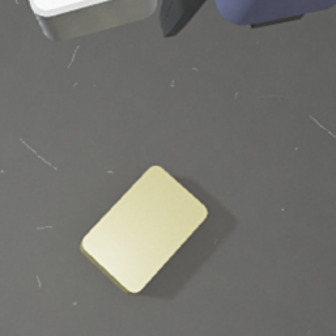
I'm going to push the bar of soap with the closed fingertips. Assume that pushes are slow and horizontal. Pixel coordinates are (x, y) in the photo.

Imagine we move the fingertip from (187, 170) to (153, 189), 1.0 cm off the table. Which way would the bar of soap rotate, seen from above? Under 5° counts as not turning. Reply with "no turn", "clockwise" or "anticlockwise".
anticlockwise
